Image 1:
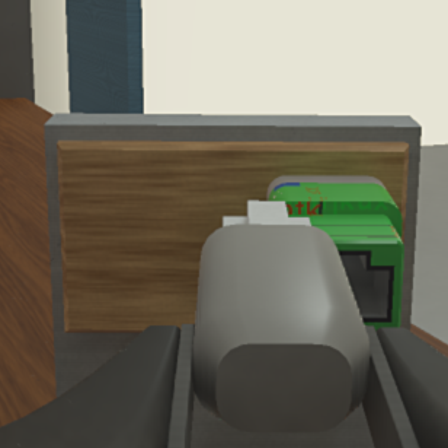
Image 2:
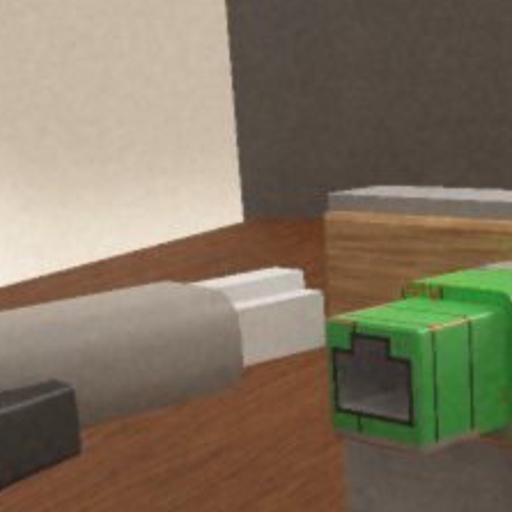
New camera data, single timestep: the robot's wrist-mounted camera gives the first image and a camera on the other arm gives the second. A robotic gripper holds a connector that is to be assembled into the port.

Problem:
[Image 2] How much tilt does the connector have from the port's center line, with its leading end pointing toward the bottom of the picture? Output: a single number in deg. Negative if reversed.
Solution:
0
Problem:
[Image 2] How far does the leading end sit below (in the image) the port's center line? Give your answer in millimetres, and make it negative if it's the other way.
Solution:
-11
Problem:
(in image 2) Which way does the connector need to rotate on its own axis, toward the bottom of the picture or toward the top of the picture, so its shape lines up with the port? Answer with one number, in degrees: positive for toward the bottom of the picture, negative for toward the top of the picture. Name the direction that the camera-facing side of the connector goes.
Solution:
0
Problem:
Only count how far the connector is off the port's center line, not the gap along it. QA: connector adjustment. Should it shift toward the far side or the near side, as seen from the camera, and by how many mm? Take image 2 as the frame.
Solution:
Near side, 9 mm
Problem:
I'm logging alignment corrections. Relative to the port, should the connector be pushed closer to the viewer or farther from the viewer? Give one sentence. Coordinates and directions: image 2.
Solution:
It should be pushed closer to the viewer.
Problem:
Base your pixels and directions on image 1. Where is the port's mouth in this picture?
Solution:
(345, 293)
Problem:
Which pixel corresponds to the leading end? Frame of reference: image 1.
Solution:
(265, 240)
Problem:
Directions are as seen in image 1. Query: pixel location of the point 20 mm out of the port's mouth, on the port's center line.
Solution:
(361, 341)
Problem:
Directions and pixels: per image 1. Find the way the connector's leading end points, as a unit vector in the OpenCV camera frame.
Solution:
[-0.01, -0.31, 0.95]
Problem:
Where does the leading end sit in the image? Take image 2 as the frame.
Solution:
(293, 313)
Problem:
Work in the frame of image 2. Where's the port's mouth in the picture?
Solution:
(372, 386)
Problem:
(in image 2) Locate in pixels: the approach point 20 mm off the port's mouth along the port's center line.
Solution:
(246, 423)
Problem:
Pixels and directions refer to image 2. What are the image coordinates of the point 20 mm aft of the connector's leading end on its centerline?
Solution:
(163, 342)
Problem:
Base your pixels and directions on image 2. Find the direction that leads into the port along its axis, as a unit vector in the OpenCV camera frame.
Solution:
[0.69, -0.26, 0.68]
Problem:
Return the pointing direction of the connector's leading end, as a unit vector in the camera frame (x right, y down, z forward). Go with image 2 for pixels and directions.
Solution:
[0.69, -0.26, 0.68]
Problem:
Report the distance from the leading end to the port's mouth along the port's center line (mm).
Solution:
2
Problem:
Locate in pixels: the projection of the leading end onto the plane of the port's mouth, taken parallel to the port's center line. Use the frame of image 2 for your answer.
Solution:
(303, 311)
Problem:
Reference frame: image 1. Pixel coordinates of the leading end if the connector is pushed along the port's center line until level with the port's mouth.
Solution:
(265, 237)
